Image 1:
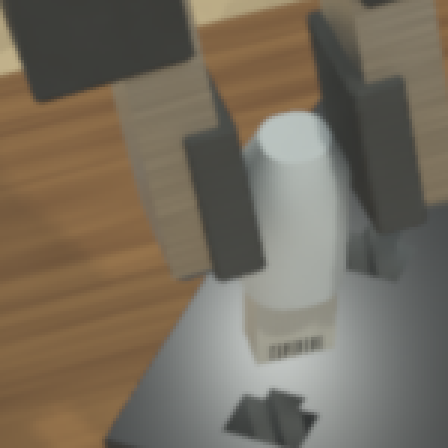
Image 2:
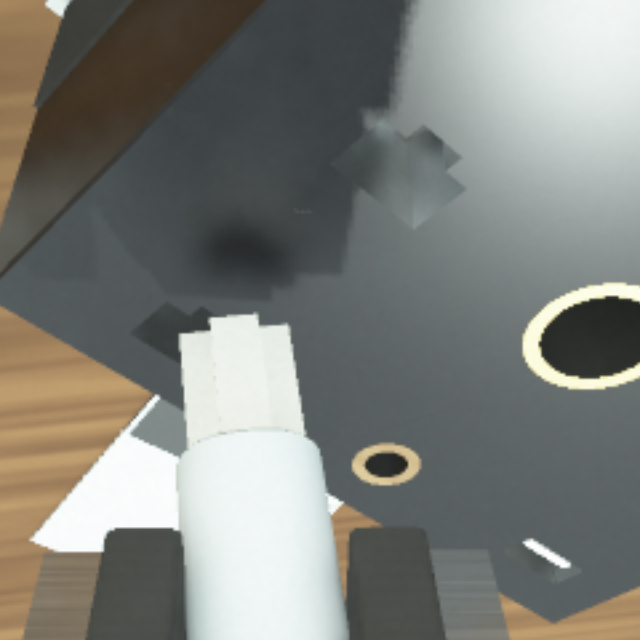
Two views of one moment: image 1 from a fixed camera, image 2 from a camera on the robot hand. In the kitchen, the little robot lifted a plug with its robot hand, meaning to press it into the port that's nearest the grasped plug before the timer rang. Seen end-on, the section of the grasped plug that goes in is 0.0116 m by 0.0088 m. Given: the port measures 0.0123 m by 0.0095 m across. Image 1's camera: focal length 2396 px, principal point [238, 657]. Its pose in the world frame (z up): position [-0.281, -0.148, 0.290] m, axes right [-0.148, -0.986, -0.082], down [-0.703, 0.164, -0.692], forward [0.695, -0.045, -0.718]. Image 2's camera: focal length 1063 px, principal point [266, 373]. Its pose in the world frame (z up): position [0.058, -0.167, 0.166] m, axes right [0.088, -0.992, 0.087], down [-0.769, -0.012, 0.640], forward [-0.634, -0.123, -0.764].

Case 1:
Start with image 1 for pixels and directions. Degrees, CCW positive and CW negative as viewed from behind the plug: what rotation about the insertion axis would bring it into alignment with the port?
-42°
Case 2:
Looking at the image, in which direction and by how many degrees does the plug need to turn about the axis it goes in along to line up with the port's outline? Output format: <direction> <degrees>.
clockwise 42
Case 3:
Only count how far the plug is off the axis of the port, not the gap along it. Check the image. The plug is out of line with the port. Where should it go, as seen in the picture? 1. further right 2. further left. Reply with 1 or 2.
2
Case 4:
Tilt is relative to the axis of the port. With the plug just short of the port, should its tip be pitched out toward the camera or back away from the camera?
Out toward the camera
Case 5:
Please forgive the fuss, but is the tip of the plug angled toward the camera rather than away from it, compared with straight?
No
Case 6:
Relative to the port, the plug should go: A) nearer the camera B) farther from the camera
A
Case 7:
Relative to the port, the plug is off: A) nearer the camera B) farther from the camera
B
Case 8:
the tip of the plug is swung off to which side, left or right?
left
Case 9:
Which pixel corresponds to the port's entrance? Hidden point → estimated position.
[270, 422]
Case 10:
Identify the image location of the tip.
[289, 340]
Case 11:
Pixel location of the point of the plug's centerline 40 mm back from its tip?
[294, 144]
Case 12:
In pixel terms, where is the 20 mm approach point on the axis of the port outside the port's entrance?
[247, 329]
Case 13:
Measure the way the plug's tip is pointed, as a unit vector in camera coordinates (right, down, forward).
[0.00, 0.51, 0.86]
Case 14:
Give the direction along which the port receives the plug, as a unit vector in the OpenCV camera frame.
[0.17, 0.55, 0.81]
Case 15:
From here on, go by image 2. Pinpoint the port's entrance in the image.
[189, 343]
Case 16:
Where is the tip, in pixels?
[234, 346]
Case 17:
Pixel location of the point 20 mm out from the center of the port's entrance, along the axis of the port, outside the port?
[172, 479]
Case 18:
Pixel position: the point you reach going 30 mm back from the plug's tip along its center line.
[264, 602]
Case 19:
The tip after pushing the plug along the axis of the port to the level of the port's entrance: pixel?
[238, 299]
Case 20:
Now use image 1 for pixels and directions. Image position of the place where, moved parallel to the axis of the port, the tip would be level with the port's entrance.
[296, 373]
